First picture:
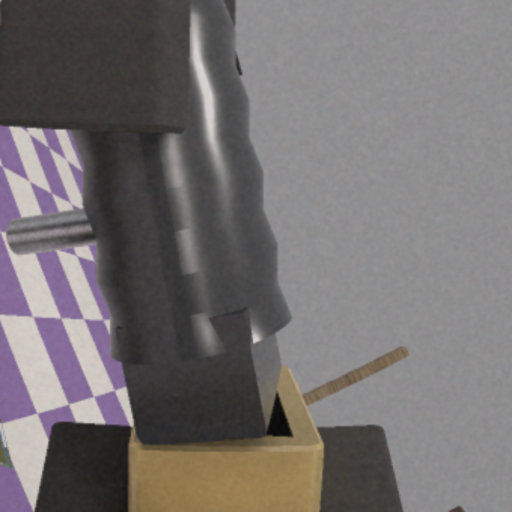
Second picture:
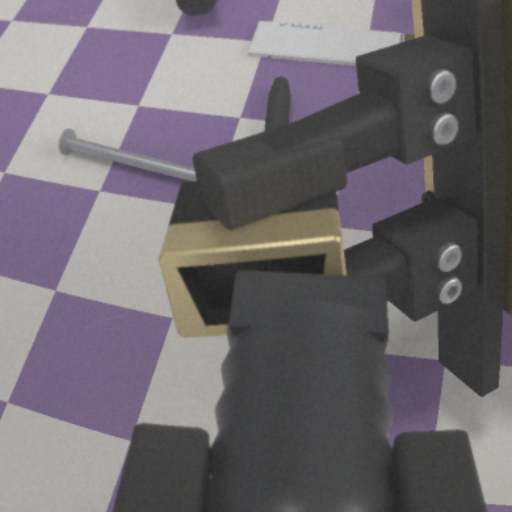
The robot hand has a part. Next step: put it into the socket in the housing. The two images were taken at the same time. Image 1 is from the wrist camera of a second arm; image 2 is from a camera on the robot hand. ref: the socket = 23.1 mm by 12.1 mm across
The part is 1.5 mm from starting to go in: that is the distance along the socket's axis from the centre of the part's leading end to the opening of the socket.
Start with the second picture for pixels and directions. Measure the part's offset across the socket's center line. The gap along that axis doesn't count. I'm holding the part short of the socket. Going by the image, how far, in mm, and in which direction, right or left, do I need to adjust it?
8 mm, left

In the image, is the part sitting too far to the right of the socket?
Yes

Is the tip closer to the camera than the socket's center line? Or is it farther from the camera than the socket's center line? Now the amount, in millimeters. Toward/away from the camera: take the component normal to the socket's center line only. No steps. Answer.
0 mm

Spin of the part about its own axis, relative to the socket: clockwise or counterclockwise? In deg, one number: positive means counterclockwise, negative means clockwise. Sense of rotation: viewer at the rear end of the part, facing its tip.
-9

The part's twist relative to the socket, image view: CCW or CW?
CW

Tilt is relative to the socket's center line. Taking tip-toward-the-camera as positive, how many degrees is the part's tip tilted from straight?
13 degrees

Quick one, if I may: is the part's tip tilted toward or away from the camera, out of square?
Toward

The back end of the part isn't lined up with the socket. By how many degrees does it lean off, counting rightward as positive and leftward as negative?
-2°

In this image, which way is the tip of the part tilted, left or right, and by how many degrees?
Right, 2 degrees
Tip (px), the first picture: [217, 410]
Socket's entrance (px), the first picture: [221, 399]
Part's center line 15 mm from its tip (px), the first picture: [188, 260]
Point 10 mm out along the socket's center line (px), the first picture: [225, 308]
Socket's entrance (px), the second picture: [256, 292]
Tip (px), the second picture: [309, 297]
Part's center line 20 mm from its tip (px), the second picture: [304, 406]
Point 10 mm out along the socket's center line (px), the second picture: [252, 332]
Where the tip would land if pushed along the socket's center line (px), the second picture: [309, 291]
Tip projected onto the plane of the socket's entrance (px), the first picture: [217, 425]

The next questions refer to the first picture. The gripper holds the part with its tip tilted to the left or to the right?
The tip is tilted to the right.

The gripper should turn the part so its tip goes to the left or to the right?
So the tip goes to the left.
